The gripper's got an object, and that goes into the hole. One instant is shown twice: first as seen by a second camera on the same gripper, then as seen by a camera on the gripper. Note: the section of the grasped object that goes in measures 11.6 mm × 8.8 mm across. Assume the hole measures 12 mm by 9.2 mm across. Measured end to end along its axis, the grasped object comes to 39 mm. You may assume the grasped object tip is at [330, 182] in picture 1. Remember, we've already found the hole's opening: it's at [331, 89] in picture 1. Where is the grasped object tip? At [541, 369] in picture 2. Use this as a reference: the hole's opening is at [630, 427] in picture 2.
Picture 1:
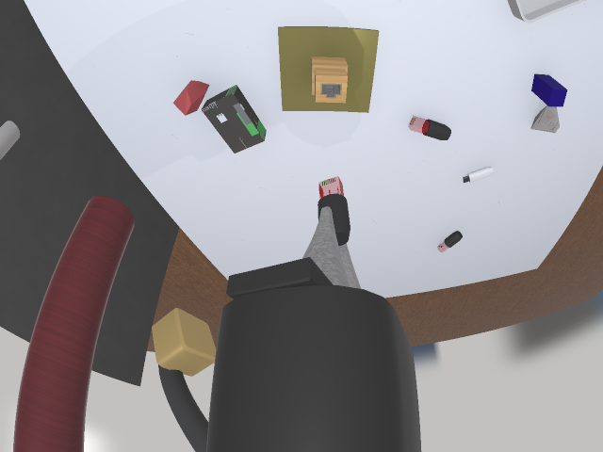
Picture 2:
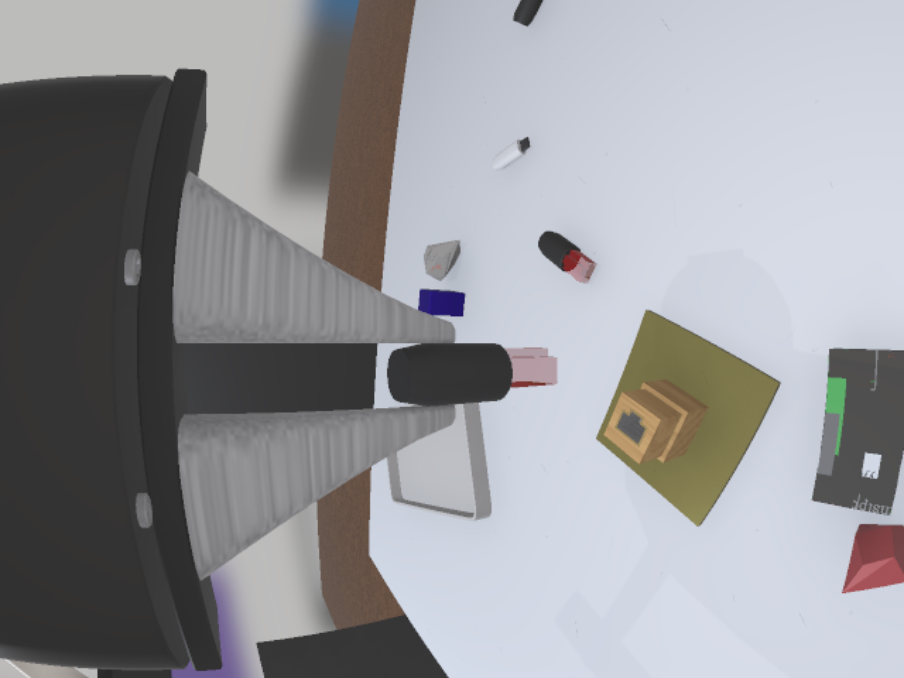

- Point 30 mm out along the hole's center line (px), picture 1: [335, 110]
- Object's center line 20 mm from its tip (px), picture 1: [333, 209]
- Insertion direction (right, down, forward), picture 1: [0.02, -0.79, 0.62]
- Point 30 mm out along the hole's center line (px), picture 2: [577, 439]
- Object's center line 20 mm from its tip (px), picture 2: [475, 372]
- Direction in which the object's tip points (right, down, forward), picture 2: [0.87, 0.00, 0.49]
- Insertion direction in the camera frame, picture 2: [0.87, 0.00, 0.49]
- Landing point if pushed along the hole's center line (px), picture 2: [666, 362]
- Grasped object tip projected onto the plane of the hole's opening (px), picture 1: [324, 126]
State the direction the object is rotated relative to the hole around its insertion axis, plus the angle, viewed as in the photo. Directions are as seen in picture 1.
counterclockwise, 25°
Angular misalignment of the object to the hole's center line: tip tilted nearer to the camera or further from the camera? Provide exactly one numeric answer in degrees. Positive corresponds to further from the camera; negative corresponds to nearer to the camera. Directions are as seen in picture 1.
0
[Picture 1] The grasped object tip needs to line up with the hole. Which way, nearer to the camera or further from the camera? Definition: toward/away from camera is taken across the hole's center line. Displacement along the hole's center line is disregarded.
Nearer
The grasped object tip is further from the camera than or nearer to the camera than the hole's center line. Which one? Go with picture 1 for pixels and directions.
Further
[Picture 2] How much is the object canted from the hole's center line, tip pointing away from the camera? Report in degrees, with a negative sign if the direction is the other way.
0
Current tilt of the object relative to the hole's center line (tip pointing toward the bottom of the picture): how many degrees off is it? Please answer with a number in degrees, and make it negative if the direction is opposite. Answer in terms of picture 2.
0
